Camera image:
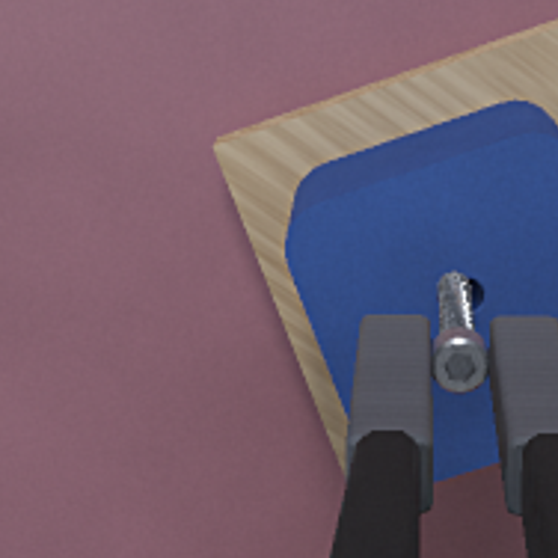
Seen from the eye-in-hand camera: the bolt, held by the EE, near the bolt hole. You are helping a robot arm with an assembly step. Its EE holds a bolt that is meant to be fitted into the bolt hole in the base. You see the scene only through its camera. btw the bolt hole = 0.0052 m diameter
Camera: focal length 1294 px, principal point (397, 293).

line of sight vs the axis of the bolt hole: 20°
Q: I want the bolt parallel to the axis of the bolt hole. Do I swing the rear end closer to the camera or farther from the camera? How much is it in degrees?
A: 0°
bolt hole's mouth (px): (465, 296)
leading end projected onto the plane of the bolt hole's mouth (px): (443, 232)
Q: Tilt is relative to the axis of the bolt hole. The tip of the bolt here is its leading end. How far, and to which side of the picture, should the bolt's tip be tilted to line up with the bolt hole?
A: 2° to the left
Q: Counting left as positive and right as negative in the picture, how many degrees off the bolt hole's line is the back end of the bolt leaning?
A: 2°
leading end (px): (453, 286)
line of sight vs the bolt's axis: 19°
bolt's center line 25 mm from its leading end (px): (459, 364)
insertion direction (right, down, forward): [-0.02, -0.33, 0.94]
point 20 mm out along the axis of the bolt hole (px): (477, 349)
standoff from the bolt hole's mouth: 23.0 mm
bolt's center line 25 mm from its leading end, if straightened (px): (468, 364)
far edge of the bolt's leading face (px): (456, 301)
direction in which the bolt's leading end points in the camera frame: [0.01, -0.33, 0.94]
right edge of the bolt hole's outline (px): (483, 293)
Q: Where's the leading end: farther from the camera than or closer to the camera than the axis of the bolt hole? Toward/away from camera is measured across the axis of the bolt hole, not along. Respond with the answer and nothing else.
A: closer
